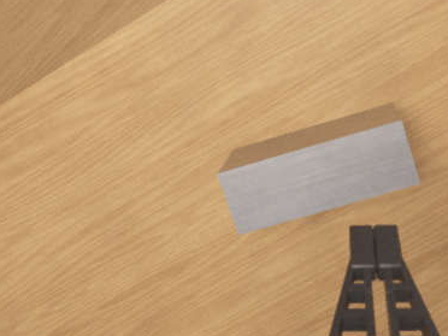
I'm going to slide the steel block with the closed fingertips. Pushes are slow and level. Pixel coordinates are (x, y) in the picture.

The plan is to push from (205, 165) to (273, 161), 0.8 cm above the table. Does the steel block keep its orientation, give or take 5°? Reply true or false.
true
